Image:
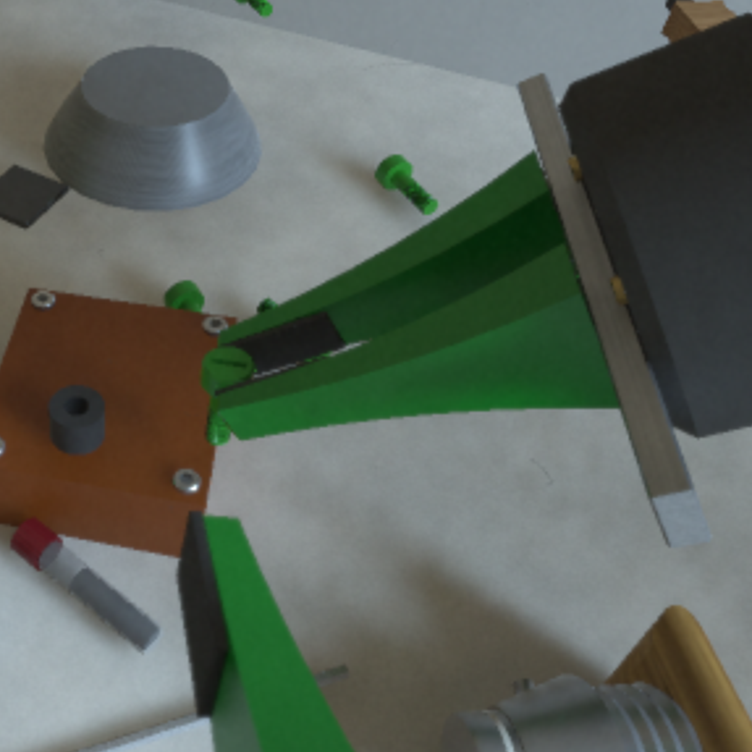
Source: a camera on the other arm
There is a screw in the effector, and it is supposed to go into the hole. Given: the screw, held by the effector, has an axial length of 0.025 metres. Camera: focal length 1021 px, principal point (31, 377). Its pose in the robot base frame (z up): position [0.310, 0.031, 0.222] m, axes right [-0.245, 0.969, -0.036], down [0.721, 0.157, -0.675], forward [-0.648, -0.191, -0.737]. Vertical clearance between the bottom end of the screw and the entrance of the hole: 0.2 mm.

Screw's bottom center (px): (217, 436)
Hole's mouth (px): (76, 406)
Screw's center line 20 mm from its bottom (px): (226, 377)
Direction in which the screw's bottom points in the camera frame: [0.03, 0.69, 0.72]
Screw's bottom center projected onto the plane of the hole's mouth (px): (217, 437)
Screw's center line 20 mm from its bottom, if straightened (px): (226, 379)
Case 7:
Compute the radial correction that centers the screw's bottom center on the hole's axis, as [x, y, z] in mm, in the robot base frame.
[-2.4, -34.2, 0.0]
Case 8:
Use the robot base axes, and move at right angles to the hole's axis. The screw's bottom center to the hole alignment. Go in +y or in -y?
-y
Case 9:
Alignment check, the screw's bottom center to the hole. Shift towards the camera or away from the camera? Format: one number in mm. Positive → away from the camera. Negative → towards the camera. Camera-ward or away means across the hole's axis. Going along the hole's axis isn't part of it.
6.4
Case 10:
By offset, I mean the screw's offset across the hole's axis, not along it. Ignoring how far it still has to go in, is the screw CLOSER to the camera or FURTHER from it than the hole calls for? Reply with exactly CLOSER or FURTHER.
CLOSER
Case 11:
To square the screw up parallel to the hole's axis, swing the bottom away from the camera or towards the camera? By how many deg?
Away, 1°
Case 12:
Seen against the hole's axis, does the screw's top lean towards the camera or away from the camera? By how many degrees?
Away, 1°
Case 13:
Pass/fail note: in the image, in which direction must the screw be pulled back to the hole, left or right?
Left
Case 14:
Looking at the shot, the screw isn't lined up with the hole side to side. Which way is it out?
Right
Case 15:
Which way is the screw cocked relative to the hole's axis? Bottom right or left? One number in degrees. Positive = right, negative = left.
0
